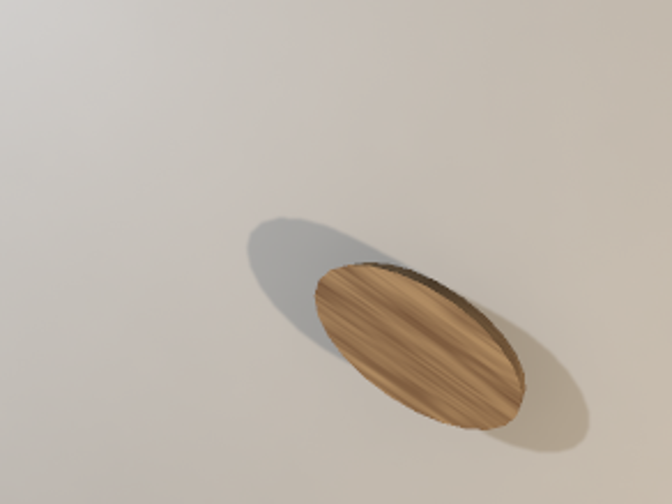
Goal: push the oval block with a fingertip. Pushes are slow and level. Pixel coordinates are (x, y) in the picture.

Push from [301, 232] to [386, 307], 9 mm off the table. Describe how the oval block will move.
It slides along with almost no turn.
